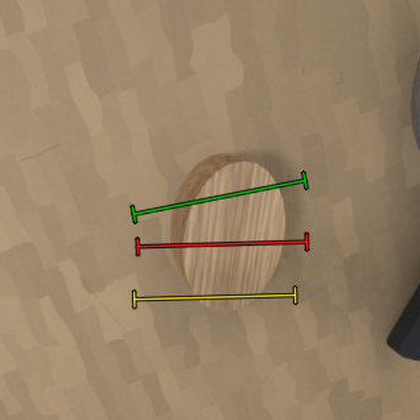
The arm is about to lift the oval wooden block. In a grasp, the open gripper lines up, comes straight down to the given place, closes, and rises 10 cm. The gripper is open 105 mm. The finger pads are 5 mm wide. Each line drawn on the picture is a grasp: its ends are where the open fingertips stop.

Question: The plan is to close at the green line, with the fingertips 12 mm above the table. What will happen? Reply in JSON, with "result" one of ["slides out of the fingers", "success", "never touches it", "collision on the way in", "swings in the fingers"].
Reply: {"result": "success"}
